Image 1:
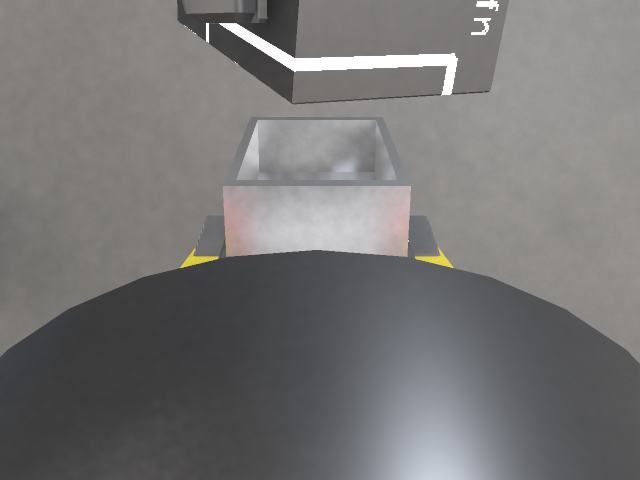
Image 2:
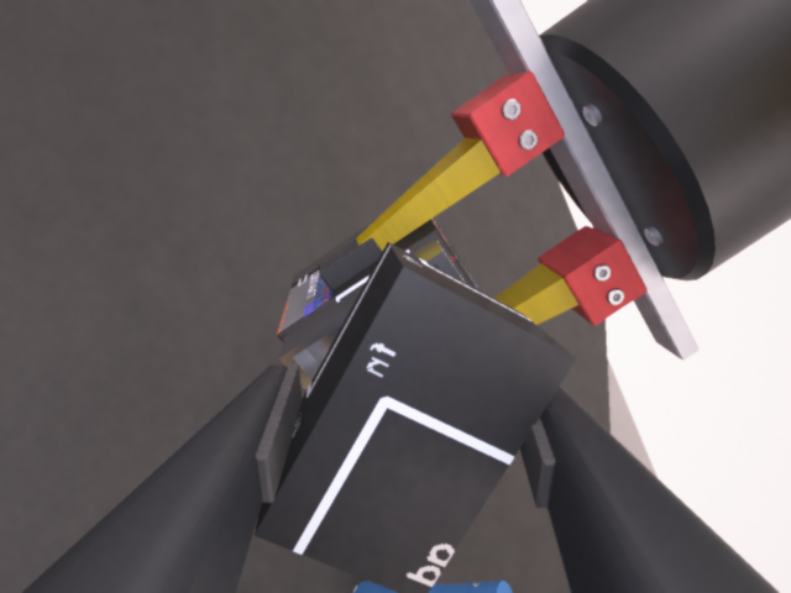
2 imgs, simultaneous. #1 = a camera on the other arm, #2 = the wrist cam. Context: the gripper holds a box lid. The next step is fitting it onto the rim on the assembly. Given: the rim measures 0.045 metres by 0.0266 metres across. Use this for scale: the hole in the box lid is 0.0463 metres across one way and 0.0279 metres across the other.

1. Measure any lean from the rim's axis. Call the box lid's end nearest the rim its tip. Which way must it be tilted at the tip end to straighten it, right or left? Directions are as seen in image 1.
right
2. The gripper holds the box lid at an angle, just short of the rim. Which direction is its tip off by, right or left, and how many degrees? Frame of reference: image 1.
Left, 5 degrees
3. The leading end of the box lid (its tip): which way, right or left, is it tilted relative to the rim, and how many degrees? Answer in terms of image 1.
Left, 5°
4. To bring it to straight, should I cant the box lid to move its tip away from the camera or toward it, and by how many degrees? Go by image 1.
Tip toward the camera, 6°
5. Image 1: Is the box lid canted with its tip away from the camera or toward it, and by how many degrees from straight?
Tip away from the camera, 6°
